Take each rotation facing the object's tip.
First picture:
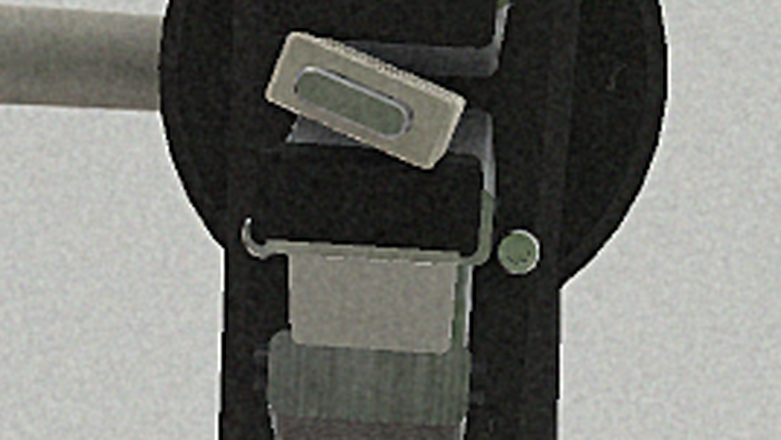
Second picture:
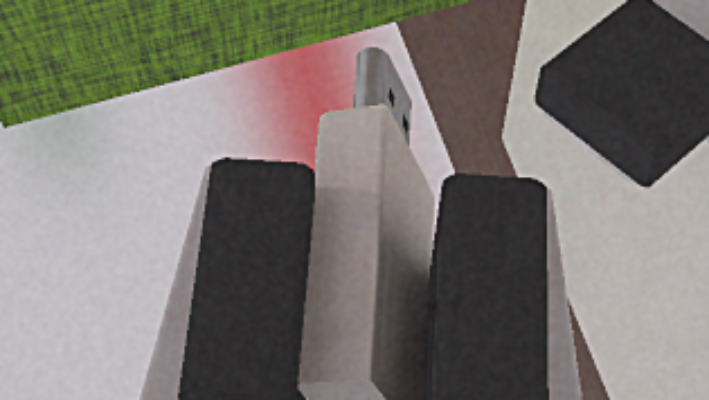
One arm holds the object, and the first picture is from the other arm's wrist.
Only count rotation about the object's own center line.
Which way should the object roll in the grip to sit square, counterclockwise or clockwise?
counterclockwise
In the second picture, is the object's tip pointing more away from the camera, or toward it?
away
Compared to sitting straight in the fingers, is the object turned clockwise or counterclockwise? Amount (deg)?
clockwise, 19.5°
